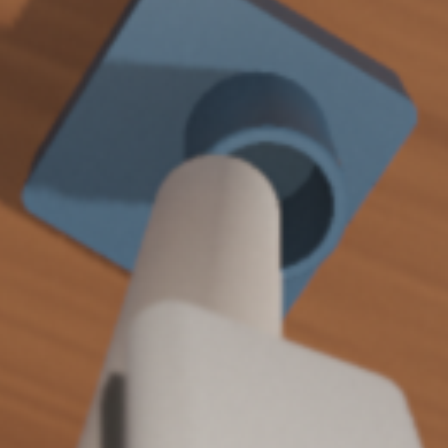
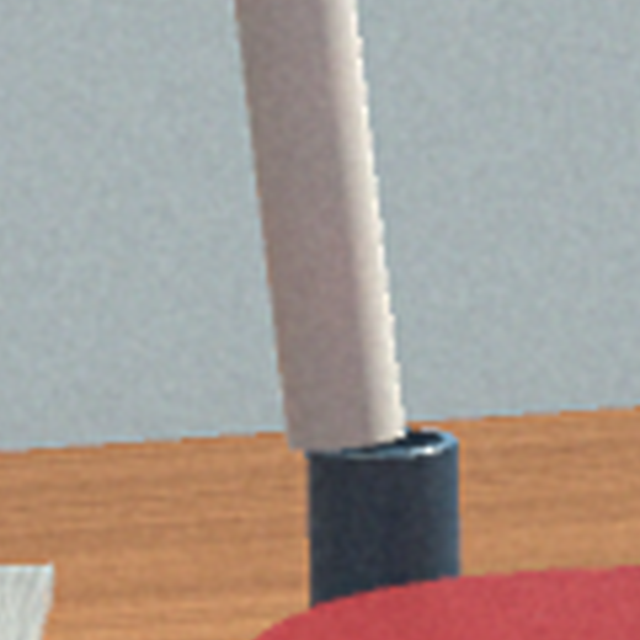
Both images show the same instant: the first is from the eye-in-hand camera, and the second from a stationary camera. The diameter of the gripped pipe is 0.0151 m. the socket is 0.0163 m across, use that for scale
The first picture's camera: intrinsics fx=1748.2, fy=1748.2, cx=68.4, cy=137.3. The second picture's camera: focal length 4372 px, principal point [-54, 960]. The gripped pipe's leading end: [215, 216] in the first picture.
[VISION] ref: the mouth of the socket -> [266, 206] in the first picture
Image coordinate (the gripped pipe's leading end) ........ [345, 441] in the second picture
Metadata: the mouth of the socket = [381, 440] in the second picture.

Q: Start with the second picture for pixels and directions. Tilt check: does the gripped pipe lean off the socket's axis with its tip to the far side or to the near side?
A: near side
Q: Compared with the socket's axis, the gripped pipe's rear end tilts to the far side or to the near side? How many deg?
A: far side, 3°
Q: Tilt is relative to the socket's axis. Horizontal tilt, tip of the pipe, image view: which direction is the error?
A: Right
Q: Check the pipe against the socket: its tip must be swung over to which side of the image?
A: Left
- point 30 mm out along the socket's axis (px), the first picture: [279, 291]
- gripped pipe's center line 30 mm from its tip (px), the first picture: [206, 279]
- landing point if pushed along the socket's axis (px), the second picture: [346, 447]
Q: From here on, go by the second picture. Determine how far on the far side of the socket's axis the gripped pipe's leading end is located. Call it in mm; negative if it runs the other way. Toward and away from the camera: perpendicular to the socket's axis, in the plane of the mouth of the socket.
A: -4.1
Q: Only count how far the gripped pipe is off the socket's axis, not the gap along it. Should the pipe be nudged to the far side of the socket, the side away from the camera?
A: Yes
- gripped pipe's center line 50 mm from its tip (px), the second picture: [299, 48]
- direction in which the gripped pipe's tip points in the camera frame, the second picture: [0.14, 0.96, 0.23]
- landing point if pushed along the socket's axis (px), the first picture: [215, 214]
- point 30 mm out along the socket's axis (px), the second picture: [374, 208]
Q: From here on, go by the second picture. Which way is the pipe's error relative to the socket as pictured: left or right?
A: Left
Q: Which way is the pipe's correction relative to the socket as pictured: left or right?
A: Right
